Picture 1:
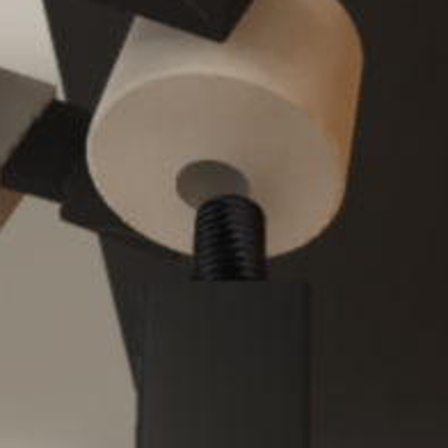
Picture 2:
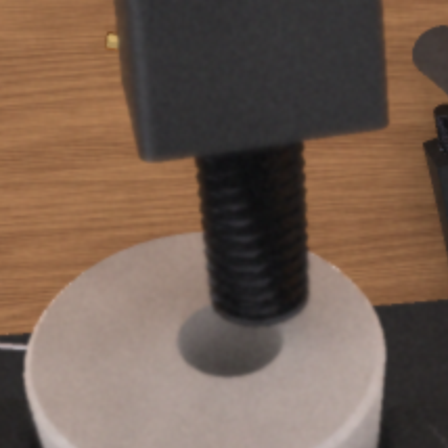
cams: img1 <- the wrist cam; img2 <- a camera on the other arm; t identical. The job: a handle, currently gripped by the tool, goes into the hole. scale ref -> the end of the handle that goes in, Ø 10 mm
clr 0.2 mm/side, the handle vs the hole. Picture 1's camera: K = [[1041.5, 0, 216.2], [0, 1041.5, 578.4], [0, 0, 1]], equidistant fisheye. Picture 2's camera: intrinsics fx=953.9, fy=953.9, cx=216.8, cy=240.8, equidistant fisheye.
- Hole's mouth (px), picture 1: (213, 188)
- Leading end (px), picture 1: (230, 218)
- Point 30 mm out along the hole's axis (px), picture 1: (169, 357)
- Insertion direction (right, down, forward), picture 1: [0.17, -0.89, 0.43]
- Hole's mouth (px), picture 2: (230, 337)
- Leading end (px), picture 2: (260, 299)
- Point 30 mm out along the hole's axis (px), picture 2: (209, 62)
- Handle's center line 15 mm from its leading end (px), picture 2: (250, 161)
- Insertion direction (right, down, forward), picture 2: [0.06, 0.77, 0.63]
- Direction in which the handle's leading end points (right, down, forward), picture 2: [0.08, 0.85, 0.51]
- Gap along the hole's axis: 1.9 mm
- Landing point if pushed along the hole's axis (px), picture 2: (260, 313)
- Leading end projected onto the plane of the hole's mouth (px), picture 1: (232, 208)
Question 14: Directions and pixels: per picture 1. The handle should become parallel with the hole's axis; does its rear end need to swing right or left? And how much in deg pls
8 degrees left
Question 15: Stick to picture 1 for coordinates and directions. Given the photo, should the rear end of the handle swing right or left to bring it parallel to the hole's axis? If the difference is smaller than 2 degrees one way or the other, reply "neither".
Left
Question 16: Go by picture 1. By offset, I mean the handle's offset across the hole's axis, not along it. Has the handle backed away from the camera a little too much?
Yes
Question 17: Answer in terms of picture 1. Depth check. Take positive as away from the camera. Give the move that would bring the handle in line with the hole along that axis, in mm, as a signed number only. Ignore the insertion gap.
-2.9
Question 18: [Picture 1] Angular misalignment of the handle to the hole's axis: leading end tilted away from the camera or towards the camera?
Away
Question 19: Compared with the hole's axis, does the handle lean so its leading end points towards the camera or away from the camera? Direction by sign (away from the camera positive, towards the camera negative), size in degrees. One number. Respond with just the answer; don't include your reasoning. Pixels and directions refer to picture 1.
2
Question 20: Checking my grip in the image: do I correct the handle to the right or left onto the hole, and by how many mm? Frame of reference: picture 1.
Left, 3.2 mm
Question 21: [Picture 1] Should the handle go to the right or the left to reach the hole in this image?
The left
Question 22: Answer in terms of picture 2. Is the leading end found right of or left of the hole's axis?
Right
